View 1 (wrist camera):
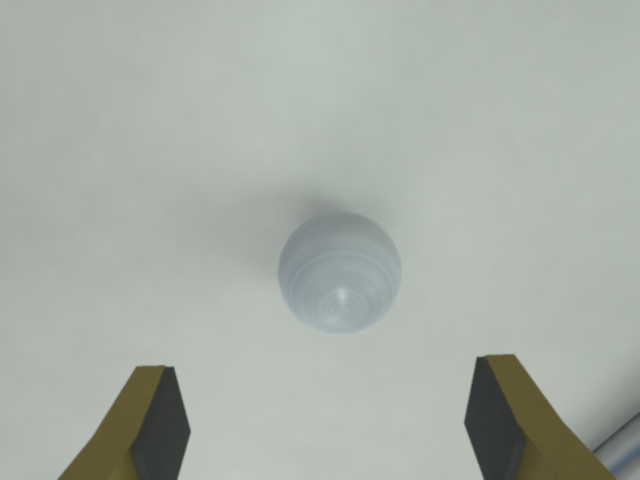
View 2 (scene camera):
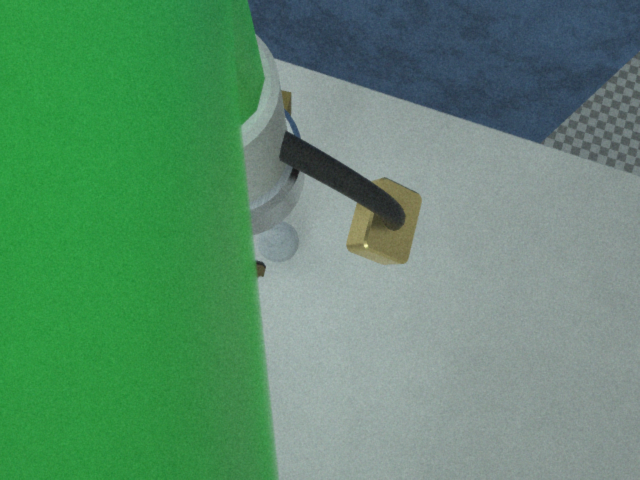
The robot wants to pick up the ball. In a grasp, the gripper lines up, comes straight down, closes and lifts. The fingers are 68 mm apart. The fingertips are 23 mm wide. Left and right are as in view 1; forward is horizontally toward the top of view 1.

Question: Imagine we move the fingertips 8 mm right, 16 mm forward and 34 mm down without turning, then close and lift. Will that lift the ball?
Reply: Yes.

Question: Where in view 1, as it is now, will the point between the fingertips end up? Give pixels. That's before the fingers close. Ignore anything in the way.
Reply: [352, 262]

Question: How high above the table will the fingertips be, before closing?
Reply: 21 mm

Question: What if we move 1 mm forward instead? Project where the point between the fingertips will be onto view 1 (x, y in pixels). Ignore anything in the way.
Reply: [326, 391]

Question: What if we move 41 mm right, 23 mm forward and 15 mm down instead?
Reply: [491, 278]
